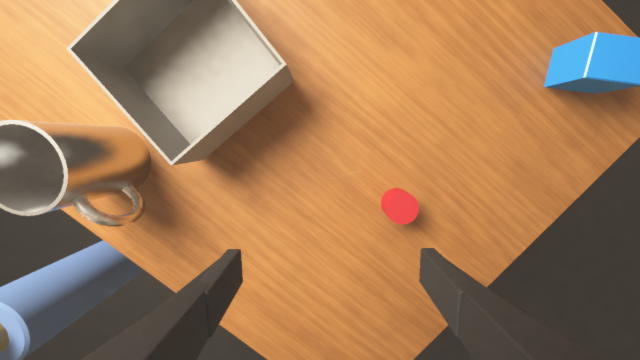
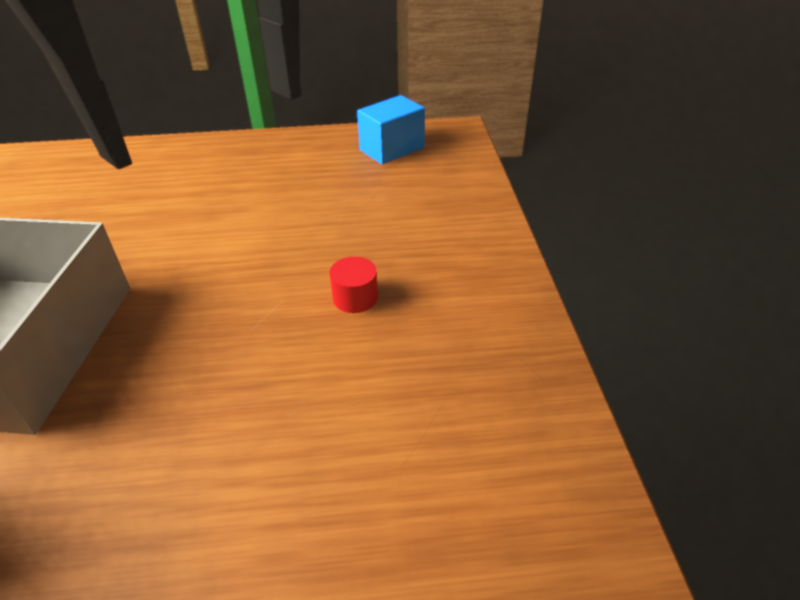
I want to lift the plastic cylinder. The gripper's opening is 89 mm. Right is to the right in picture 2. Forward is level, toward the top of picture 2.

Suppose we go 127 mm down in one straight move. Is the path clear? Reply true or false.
true
